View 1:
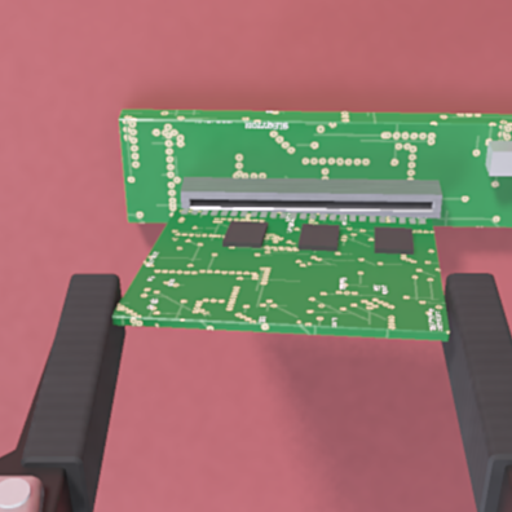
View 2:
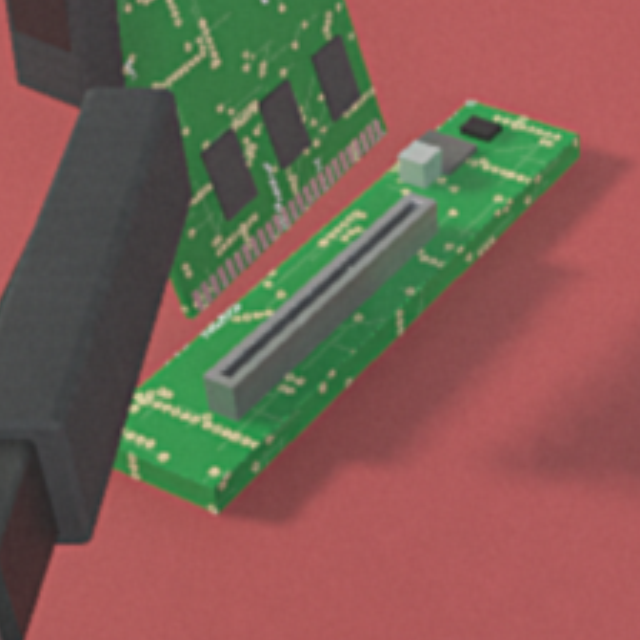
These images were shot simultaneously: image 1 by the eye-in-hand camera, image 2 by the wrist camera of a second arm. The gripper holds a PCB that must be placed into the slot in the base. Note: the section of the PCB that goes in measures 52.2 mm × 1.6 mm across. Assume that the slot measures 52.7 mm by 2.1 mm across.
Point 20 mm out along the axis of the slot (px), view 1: (312, 252)
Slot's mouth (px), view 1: (311, 205)
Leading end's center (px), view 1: (303, 216)
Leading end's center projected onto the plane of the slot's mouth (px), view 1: (303, 188)
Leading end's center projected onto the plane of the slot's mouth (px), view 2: (300, 281)
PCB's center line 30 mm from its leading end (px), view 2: (235, 63)
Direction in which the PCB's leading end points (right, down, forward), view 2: [0.19, 0.83, 0.53]
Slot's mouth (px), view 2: (327, 282)
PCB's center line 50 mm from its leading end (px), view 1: (282, 312)
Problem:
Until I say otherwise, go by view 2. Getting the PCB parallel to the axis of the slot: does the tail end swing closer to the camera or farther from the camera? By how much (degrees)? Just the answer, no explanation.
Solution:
Closer, 4 degrees
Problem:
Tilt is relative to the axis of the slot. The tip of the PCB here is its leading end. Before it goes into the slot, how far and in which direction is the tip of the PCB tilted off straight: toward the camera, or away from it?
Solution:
4° toward the camera
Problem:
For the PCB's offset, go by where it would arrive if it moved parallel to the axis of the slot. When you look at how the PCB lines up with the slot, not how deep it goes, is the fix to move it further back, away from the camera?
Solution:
No
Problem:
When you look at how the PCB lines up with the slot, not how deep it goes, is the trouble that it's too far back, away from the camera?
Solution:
Yes
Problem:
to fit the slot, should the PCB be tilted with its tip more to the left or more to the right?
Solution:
left
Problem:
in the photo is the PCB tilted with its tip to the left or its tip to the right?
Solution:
right
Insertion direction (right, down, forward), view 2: [-0.01, 0.83, 0.56]
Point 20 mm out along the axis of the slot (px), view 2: (315, 184)
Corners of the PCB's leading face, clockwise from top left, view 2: (188, 316), (378, 134), (385, 135), (196, 318)
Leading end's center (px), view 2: (293, 220)
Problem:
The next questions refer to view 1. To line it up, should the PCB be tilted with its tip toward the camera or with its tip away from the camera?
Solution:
Tilt it 11° with its tip toward the camera.
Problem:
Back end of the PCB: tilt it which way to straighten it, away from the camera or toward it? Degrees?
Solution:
Away from the camera, 11°
